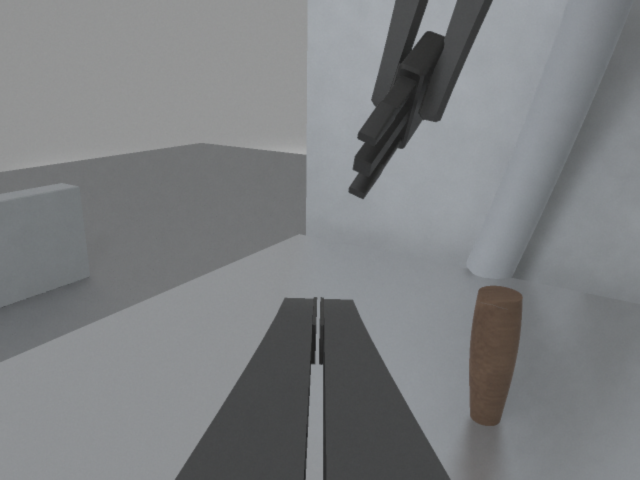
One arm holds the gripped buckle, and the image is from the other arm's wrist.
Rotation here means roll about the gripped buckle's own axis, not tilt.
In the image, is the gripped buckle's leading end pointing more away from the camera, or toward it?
toward
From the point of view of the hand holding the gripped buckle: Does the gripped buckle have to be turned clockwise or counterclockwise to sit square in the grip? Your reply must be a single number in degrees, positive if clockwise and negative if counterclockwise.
13
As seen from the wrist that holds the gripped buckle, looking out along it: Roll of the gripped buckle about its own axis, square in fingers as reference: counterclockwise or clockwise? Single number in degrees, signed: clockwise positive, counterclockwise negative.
-13
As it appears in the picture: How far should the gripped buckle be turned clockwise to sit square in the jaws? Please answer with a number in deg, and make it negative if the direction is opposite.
-13
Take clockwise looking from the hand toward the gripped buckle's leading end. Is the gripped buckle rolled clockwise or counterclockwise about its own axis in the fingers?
counterclockwise
